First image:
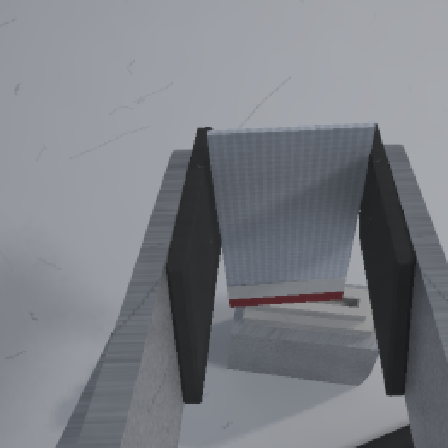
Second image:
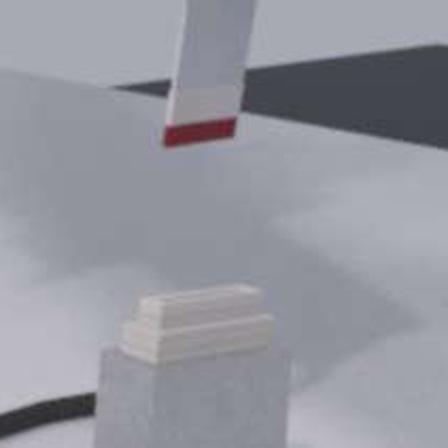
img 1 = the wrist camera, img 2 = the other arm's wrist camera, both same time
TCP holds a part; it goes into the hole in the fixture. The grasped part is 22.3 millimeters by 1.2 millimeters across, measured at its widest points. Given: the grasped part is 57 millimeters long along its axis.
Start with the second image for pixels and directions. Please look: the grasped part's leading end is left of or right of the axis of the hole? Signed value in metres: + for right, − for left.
-0.004

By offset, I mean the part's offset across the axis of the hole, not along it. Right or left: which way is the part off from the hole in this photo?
It's off to the left.

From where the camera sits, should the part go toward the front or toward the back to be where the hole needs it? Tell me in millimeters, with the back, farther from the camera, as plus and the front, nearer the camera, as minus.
-9 mm

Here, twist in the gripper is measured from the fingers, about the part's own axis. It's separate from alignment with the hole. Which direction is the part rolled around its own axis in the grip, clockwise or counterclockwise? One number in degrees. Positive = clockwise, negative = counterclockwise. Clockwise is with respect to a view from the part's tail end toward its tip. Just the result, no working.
-3

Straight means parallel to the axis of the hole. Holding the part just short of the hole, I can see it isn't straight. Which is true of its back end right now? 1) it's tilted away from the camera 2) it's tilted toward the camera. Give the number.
2

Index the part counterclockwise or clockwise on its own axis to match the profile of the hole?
clockwise

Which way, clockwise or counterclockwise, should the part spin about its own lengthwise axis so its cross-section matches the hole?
clockwise

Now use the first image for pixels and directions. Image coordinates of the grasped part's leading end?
[286, 300]

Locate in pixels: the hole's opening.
[309, 297]

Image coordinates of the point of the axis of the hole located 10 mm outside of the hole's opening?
[310, 284]

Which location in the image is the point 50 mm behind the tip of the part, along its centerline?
[290, 157]

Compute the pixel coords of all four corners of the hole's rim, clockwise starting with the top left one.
[262, 288], [358, 298], [357, 307], [261, 296]

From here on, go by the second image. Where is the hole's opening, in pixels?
[203, 293]

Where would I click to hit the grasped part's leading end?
[199, 142]

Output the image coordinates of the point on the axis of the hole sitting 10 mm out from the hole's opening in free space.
[208, 240]

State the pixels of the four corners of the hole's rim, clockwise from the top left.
[155, 298], [241, 287], [248, 289], [162, 300]

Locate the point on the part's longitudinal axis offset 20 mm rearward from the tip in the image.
[217, 28]

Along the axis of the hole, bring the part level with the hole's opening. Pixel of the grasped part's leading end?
[185, 283]

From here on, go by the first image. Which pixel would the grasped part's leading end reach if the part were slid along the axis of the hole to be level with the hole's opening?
[288, 334]

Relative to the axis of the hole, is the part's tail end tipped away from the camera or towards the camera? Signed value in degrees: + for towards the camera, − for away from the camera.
-6

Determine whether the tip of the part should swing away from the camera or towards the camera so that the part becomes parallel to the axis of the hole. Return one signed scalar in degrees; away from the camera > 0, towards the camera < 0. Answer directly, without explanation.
6

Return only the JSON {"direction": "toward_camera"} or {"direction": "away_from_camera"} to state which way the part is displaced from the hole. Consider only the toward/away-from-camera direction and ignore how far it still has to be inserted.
{"direction": "toward_camera"}
